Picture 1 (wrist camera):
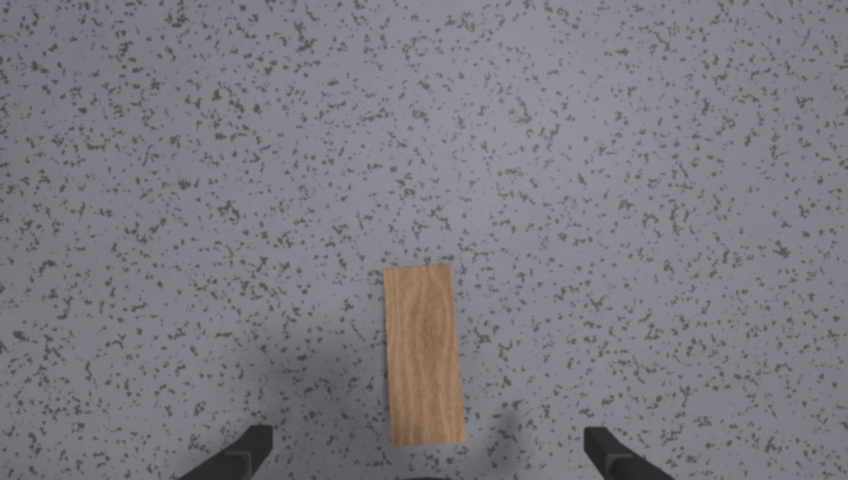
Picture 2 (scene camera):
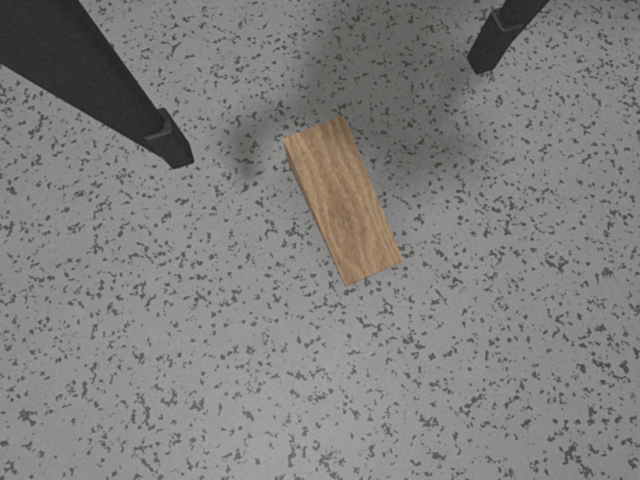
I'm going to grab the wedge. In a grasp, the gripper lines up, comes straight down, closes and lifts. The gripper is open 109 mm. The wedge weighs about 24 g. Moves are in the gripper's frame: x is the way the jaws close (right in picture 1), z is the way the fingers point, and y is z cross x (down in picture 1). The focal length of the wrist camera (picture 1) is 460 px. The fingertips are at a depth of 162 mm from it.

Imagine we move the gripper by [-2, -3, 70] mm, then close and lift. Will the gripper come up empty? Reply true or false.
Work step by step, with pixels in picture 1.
Open fingertips: [316, 371] and [533, 372]
Their height above the table: 7 mm
Way in: clear.
The fingers overlap it by 12 mm from their tips.
Width at the pads: 34 mm
Once gripped, the pads press on it about 5° from head-on.
Weight: about 24 g
Center of mass: [424, 370], 1 mm horizontally from the middle of where it's gripped
The pads can hold that.
Answer: false

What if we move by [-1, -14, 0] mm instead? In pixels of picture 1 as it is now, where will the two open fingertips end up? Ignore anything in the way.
[269, 397] and [579, 399]

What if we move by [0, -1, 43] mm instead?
[305, 392] and [550, 394]

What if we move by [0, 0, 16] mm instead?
[287, 419] and [569, 420]

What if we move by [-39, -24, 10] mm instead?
[179, 361] and [470, 363]

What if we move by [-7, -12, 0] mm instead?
[254, 404] and [564, 406]
